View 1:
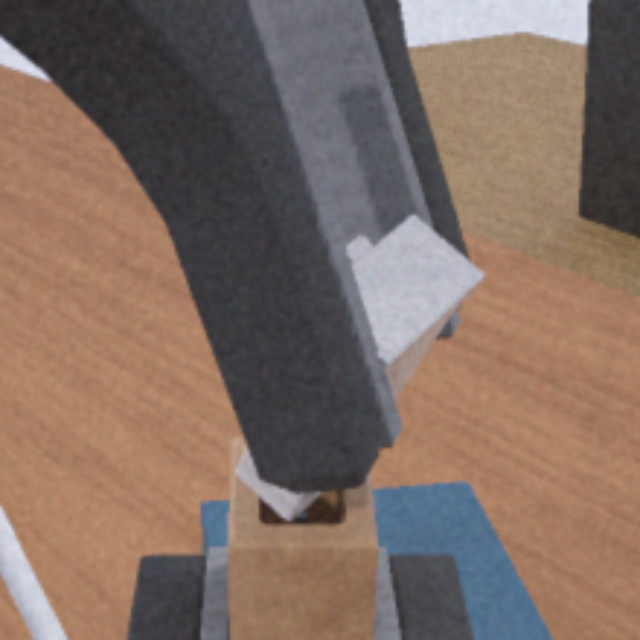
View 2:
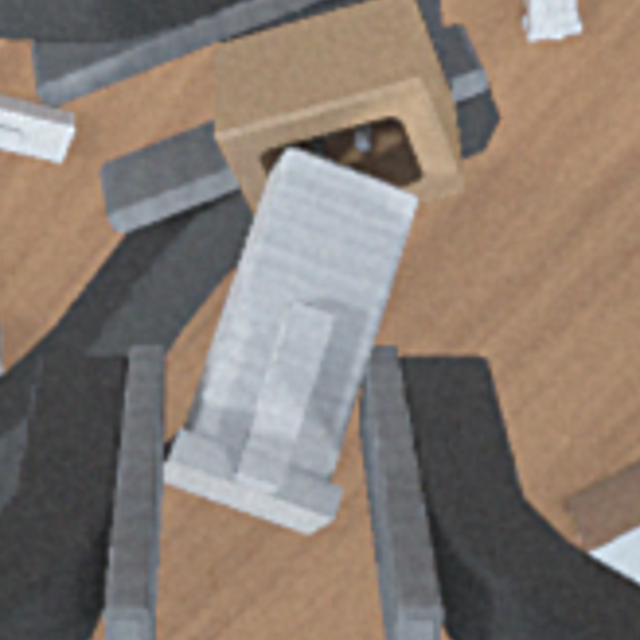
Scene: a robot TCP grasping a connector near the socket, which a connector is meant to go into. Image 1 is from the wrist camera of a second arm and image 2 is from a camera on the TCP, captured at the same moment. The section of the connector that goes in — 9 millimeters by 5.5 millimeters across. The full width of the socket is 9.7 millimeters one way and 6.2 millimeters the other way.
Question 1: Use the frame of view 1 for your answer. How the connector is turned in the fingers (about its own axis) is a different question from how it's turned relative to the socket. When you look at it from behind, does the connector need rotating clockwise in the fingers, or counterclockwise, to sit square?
counterclockwise
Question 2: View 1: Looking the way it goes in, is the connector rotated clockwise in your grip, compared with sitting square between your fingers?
Yes
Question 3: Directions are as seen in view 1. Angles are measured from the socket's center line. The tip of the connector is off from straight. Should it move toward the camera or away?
toward
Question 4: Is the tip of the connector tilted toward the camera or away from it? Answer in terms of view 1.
away
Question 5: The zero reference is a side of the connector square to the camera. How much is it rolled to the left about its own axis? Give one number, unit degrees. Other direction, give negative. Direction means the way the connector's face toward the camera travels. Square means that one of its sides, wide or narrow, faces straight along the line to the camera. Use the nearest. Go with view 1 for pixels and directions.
+14
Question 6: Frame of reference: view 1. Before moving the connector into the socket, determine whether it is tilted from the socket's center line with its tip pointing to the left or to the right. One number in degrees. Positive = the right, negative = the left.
-16
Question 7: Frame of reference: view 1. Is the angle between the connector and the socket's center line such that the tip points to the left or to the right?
left
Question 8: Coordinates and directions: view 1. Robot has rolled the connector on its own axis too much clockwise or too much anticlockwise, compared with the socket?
clockwise
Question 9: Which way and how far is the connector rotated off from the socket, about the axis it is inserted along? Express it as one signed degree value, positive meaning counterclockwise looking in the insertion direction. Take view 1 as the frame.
-37°
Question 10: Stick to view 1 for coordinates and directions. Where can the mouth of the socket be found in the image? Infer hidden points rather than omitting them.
[301, 485]
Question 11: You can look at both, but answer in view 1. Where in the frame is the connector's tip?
[298, 462]
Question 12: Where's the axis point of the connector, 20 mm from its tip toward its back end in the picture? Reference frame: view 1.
[390, 304]
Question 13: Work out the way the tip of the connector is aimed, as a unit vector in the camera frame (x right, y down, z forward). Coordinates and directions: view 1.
[-0.27, 0.56, 0.79]
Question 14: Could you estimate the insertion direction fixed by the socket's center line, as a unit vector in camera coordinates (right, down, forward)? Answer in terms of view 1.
[0.00, 0.87, 0.49]
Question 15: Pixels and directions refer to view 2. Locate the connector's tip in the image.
[344, 183]
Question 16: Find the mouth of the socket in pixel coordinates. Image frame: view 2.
[342, 166]
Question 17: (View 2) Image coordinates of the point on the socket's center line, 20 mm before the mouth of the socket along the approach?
[354, 394]
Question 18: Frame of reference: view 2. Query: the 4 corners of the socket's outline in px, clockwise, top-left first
[255, 152], [399, 113], [426, 180], [287, 217]
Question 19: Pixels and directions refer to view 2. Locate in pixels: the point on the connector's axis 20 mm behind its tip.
[250, 468]
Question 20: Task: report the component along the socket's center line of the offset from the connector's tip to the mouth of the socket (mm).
2 mm
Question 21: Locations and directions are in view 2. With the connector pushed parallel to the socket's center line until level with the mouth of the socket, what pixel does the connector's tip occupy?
[343, 164]
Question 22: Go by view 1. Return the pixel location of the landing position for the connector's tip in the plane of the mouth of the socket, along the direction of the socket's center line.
[298, 484]
